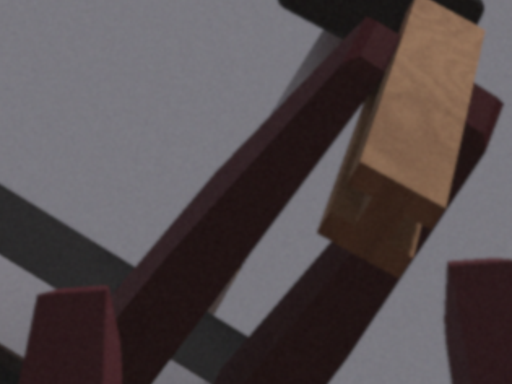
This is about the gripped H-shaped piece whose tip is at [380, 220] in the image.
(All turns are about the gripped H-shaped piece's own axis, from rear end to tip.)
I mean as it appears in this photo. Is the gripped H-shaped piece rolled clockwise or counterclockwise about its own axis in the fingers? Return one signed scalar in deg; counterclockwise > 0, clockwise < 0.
4
